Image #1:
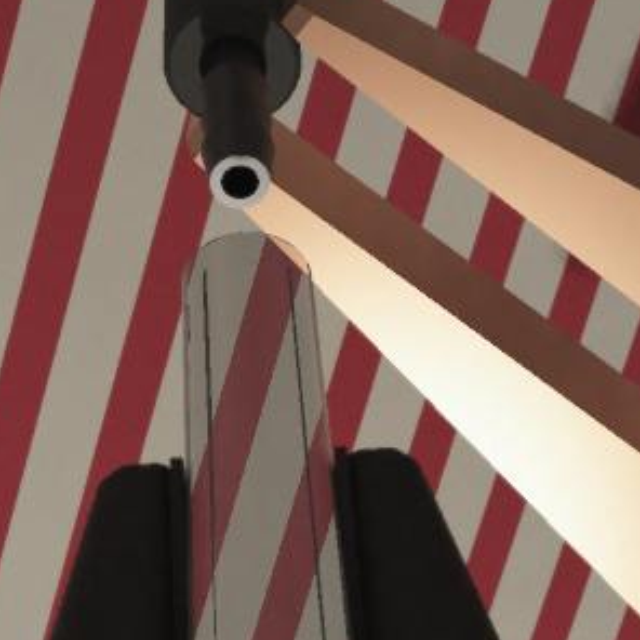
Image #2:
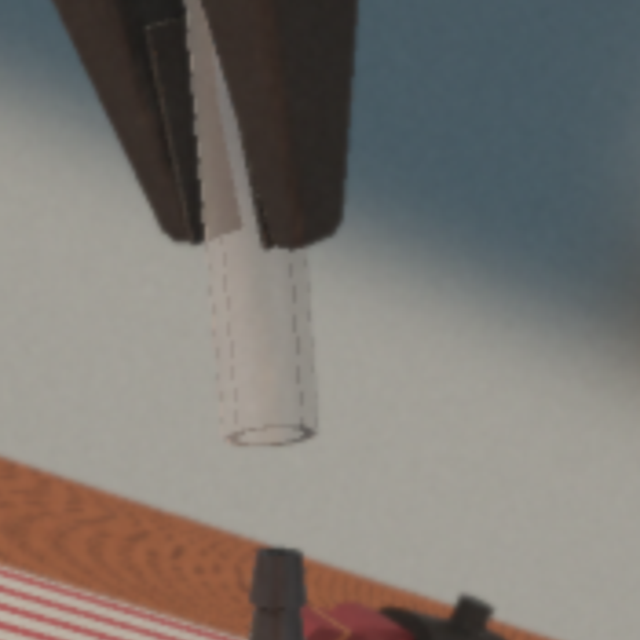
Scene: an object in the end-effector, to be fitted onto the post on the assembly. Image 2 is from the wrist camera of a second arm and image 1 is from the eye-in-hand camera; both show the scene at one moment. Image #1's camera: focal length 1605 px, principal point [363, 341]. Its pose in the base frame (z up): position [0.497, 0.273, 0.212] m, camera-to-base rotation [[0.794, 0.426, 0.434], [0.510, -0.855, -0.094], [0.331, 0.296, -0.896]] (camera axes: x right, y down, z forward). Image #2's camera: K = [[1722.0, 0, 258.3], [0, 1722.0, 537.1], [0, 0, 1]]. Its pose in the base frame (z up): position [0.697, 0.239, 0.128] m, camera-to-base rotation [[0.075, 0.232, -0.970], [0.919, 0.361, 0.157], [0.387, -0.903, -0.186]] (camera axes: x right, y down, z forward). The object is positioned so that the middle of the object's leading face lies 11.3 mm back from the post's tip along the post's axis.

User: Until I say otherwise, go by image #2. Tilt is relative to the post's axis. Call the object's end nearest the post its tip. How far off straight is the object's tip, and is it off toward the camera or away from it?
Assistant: 6°, away from the camera
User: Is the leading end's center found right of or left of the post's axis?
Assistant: left
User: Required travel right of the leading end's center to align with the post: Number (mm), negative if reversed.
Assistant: 1.1
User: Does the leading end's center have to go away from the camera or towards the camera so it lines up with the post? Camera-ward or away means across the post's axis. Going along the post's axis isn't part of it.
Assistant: away
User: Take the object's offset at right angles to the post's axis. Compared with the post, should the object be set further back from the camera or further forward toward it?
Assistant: Further back
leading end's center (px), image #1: [247, 280]
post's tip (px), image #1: [240, 182]
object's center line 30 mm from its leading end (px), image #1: [269, 621]
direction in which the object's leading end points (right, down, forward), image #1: [-0.09, -0.67, 0.73]
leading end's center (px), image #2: [270, 435]
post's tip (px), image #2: [279, 551]
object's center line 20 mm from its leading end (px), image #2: [254, 221]
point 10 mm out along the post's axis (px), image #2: [282, 448]
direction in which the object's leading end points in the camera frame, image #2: [0.08, 0.96, 0.28]
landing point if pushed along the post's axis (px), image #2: [267, 554]
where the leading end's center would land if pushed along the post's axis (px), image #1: [242, 200]
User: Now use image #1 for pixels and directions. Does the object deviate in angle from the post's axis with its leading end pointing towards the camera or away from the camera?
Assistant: towards
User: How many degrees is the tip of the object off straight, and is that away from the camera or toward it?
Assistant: 8°, toward the camera
